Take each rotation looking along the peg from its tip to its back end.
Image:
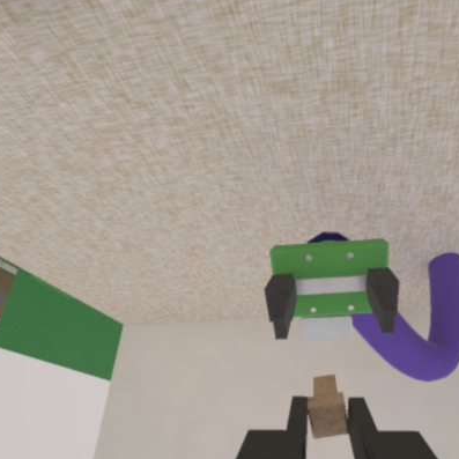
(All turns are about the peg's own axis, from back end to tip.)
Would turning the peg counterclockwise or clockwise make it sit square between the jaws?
counterclockwise
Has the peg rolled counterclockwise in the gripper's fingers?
no
